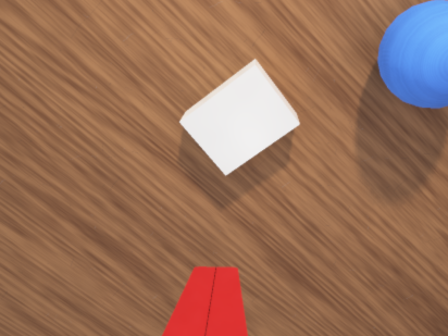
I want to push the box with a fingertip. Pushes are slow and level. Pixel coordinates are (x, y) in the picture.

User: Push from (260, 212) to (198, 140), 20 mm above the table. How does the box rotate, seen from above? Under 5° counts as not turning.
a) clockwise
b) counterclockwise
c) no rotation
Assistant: a
